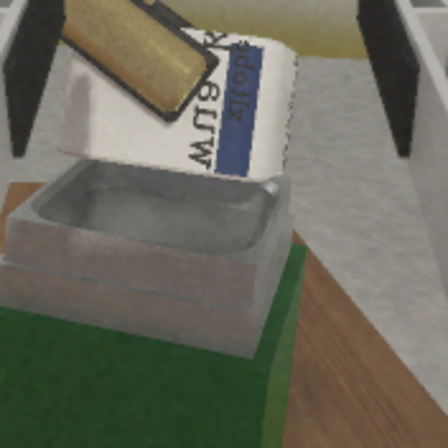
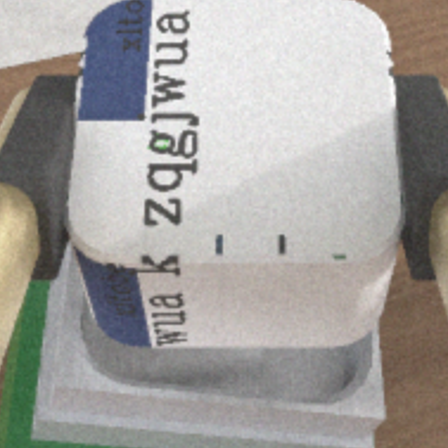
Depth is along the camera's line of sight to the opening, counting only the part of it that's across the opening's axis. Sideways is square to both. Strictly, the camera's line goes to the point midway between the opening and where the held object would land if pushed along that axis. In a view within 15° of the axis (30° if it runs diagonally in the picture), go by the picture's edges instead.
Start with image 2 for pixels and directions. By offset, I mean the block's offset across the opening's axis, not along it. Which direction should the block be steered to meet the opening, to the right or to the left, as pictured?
It should be steered to the right.

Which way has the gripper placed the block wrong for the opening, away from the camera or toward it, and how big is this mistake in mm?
Away from the camera, 2.4 mm.

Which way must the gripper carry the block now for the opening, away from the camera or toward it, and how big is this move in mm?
Toward the camera, 2.4 mm.

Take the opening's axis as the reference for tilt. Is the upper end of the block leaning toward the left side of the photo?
Yes

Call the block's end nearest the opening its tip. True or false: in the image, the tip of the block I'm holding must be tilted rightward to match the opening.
False

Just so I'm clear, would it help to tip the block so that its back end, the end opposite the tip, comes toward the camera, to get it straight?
No
